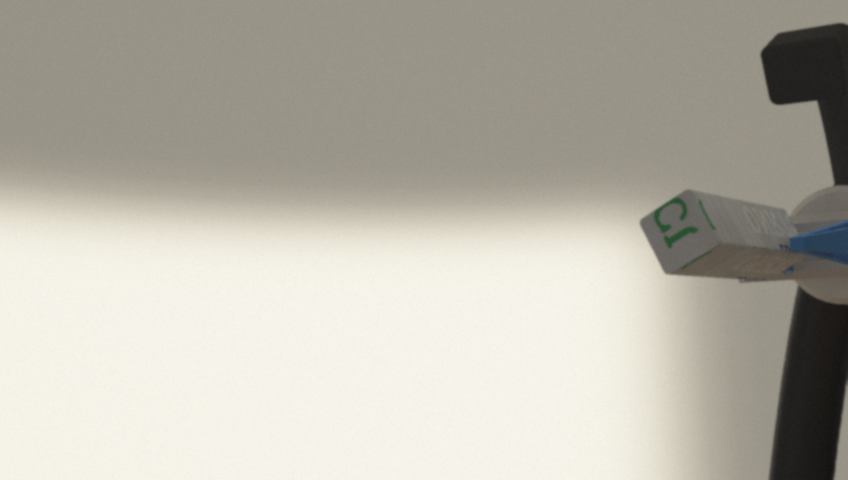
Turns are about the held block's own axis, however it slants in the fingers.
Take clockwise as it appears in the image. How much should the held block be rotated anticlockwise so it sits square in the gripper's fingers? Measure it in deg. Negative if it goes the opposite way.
-25
